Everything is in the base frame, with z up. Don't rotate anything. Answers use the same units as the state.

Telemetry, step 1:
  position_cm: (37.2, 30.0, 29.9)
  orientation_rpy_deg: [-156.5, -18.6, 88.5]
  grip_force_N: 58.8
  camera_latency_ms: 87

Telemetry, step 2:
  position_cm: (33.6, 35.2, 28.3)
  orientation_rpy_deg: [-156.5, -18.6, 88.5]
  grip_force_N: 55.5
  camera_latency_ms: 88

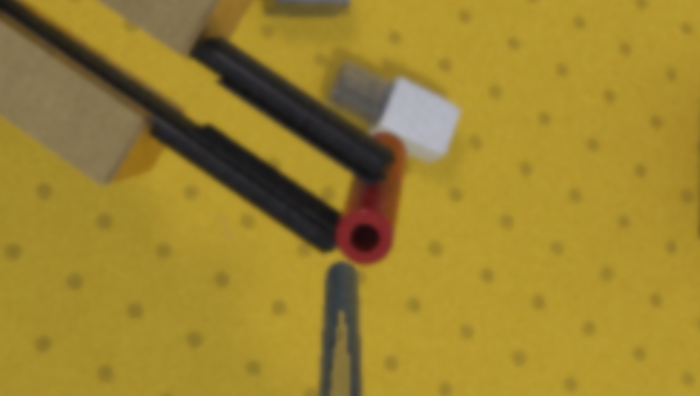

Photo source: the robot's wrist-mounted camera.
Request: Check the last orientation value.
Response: [-156.5, -18.6, 88.5]
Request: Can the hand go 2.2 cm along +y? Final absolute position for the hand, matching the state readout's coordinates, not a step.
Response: (33.6, 37.4, 28.3)
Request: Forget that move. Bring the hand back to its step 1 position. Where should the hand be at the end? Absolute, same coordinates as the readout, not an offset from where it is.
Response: (37.2, 30.0, 29.9)
